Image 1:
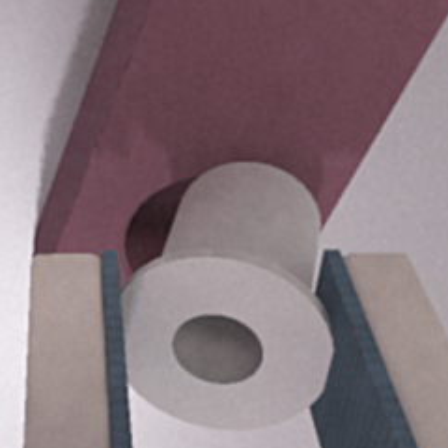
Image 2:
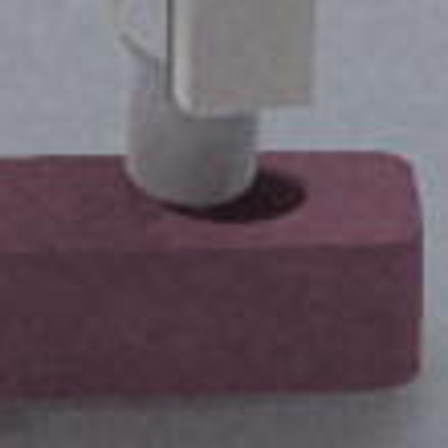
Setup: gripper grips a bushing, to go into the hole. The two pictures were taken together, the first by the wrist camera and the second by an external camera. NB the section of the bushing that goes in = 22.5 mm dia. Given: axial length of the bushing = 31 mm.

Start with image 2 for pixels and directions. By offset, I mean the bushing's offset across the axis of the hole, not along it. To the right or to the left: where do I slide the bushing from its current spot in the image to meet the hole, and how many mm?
To the right, 7.9 mm

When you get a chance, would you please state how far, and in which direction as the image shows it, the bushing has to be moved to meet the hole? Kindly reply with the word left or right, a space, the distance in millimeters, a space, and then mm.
right 7.9 mm

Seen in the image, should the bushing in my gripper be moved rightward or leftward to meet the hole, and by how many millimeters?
Rightward, 7.9 mm

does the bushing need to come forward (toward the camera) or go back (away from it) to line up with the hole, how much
forward, 5.3 mm

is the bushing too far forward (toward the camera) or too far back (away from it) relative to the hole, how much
too far back, 5.3 mm

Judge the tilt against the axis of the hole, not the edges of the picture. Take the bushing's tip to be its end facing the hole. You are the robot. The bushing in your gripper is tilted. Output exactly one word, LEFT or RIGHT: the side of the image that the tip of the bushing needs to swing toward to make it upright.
RIGHT

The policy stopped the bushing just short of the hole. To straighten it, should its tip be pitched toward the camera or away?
Its tip should be pitched toward the camera.

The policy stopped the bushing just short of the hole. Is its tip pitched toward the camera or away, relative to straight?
Its tip is pitched away from the camera.

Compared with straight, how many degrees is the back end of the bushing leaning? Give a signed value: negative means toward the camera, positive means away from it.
-15°
